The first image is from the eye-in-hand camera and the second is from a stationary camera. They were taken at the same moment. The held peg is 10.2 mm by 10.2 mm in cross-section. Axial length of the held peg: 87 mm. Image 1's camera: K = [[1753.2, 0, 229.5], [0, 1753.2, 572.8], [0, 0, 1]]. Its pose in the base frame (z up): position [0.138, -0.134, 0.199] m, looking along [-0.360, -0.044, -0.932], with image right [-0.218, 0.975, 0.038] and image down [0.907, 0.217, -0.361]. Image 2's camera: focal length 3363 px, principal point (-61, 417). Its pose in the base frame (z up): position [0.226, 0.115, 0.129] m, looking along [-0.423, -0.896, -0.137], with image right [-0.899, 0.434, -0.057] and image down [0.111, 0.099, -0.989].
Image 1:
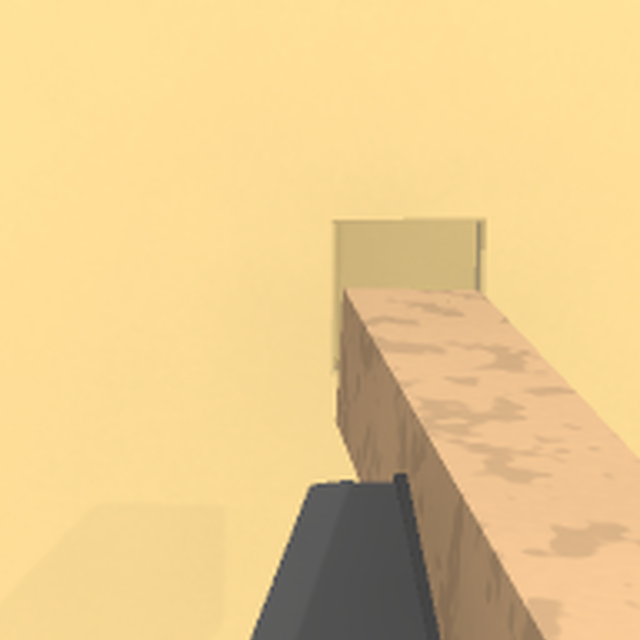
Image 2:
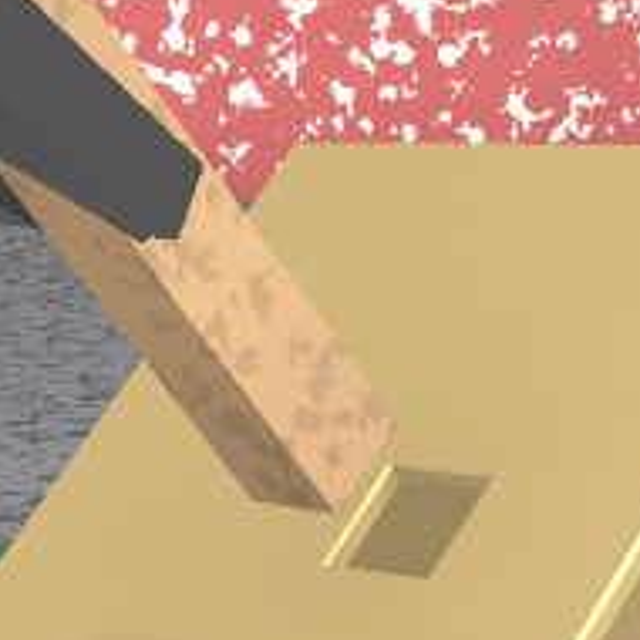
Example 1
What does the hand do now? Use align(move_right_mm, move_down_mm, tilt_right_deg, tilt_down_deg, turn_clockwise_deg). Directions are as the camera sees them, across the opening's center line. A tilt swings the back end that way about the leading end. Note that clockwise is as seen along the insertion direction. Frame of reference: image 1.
align(1.5, -2.7, 0, -1, -3)
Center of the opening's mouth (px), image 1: (407, 297)
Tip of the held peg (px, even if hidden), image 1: (406, 355)
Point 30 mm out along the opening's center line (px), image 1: (480, 378)
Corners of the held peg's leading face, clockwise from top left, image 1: (347, 292), (473, 295), (463, 417), (340, 415)
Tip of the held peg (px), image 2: (327, 465)
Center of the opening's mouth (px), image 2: (408, 519)
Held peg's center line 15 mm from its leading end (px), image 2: (240, 350)
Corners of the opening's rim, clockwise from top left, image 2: (390, 465), (491, 475), (426, 576), (326, 562)
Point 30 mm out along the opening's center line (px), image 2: (244, 282)
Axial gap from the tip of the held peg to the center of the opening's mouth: 10 mm
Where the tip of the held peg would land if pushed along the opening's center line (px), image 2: (380, 540)
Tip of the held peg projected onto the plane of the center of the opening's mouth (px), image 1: (387, 330)

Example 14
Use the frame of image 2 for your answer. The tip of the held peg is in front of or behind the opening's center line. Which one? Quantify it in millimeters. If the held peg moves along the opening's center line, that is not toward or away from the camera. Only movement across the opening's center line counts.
0 mm

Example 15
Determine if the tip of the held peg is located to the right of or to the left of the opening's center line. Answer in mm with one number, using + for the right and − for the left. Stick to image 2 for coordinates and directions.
-3

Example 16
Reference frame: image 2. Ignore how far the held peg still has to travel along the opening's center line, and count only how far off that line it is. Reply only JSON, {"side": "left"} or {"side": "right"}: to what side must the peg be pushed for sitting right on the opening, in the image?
{"side": "right"}
